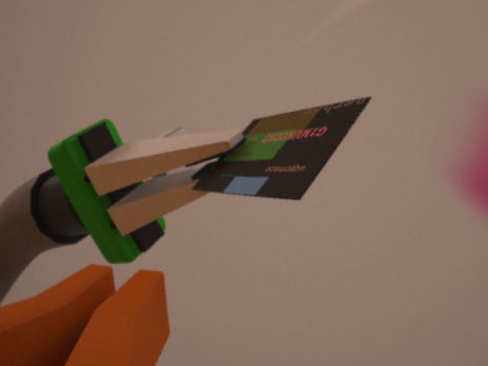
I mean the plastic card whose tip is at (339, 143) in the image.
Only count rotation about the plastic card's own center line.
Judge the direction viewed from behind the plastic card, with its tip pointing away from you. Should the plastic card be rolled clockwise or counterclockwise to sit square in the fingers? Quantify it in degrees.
16° counterclockwise
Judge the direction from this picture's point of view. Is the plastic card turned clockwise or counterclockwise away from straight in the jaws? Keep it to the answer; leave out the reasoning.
Counterclockwise
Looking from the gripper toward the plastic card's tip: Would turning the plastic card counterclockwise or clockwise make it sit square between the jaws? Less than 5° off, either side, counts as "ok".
Counterclockwise
